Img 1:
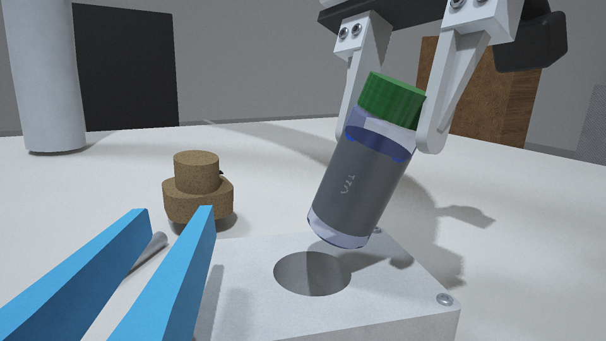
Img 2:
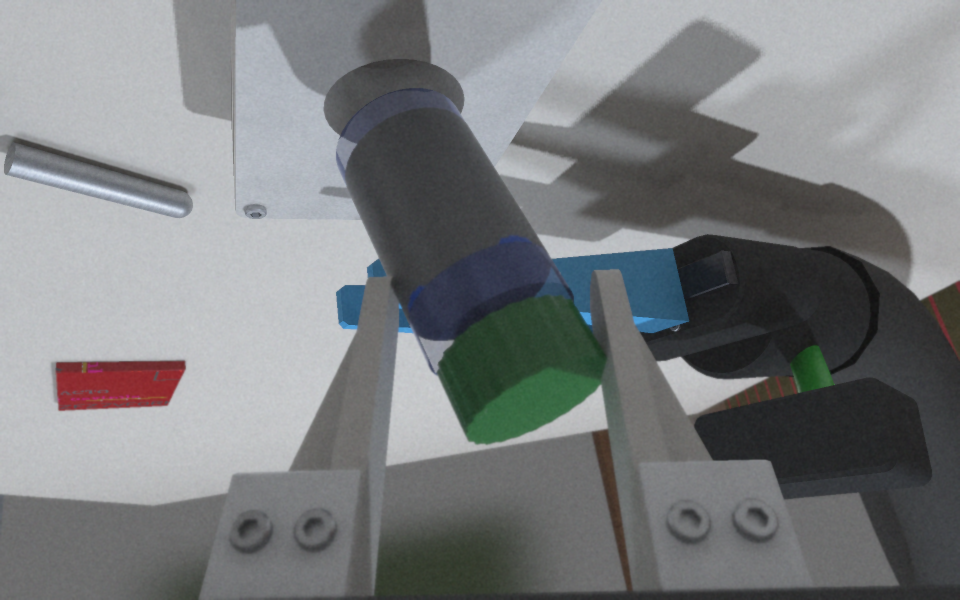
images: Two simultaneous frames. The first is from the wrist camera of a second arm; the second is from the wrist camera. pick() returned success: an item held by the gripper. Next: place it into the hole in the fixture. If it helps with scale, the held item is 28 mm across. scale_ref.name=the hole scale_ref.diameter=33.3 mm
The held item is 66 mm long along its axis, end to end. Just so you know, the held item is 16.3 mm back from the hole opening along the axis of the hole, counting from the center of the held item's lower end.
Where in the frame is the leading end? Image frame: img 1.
(335,230)
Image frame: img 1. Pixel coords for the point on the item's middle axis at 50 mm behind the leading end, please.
(385,125)
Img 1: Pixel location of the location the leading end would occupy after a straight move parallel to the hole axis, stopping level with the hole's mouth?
(333,263)
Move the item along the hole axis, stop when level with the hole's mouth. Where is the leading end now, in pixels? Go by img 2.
(388,75)
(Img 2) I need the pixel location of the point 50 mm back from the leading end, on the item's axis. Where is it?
(498,326)
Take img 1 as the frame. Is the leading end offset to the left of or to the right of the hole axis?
Right
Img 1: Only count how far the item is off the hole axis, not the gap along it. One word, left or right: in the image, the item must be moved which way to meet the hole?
left
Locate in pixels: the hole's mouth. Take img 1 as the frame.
(312,271)
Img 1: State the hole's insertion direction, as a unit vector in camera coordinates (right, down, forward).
[-0.04, 0.95, 0.29]
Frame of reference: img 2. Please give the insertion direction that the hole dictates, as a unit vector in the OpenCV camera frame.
[-0.17, -0.93, 0.33]
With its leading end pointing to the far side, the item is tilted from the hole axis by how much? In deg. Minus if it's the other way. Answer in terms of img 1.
5
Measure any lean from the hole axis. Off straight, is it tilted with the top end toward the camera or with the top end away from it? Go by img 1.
Top toward
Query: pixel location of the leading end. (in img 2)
(397,138)
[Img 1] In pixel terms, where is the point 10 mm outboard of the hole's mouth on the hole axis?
(313,250)
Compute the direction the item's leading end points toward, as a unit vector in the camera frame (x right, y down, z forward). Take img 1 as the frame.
[-0.34, 0.86, 0.38]
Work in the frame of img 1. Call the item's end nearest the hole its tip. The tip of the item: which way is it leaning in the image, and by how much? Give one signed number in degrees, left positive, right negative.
18°
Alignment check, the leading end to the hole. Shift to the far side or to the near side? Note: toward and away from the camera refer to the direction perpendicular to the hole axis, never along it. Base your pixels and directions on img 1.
Near side
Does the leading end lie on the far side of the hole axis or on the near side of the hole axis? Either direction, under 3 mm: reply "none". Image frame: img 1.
Far side
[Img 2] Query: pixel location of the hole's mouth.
(395,108)
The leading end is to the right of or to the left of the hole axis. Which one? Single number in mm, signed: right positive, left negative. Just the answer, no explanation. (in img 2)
-0.5
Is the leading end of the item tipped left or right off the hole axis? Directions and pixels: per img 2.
Left
